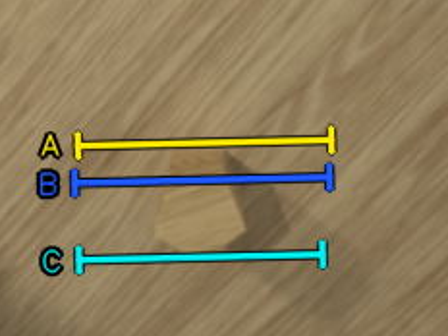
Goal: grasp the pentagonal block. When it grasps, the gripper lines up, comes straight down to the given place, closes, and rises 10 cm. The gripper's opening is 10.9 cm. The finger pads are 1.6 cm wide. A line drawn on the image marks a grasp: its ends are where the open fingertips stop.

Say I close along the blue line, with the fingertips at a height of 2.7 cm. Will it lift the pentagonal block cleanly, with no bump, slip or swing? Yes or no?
Yes
